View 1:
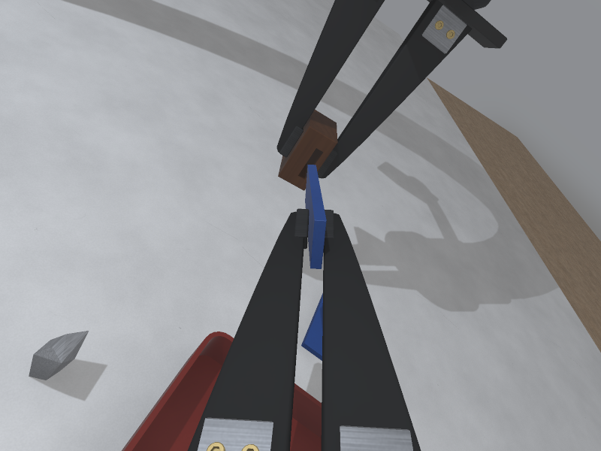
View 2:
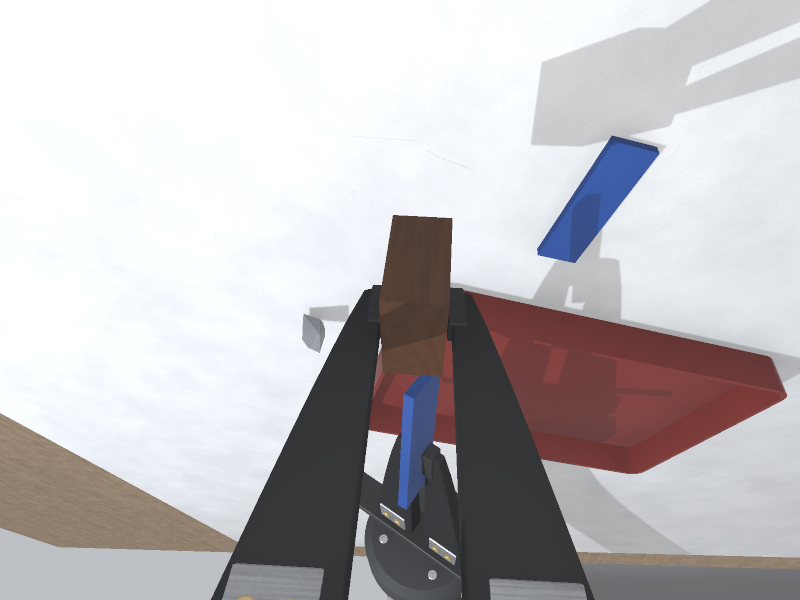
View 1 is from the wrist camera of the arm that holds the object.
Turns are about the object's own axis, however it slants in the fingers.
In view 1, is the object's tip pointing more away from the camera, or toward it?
away
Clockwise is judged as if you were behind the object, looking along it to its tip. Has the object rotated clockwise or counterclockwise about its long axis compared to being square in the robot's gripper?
clockwise
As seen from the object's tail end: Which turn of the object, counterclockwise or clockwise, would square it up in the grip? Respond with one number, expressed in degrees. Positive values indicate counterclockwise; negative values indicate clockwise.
2
